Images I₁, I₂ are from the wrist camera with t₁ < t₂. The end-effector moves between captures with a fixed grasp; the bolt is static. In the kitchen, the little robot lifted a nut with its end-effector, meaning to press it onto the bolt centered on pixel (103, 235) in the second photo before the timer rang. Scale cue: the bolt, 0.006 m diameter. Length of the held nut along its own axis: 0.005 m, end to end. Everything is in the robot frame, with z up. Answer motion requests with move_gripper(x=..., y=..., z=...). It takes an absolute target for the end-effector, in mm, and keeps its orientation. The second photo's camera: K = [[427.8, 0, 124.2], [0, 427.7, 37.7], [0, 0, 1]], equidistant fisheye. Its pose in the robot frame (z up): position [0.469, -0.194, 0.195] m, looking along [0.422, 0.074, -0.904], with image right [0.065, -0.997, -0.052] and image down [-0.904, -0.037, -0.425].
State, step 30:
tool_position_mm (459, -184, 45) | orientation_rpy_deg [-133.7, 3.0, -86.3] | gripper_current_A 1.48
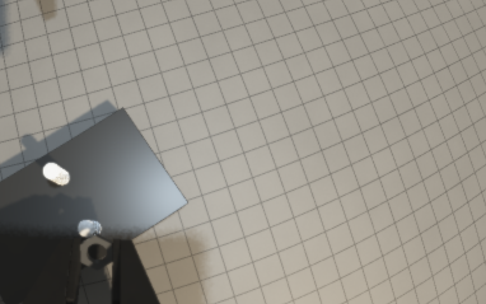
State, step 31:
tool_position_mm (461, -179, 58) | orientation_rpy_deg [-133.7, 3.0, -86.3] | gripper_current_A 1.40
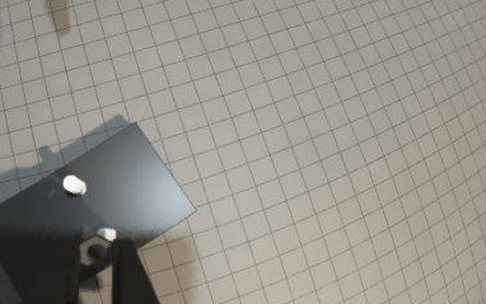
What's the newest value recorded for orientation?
[-133.7, 3.0, -86.3]
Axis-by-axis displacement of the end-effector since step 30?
(2, 5, 13)
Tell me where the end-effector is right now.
(461, -179, 58)
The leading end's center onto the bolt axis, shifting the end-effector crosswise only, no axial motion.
move_gripper(x=465, y=-179, z=58)
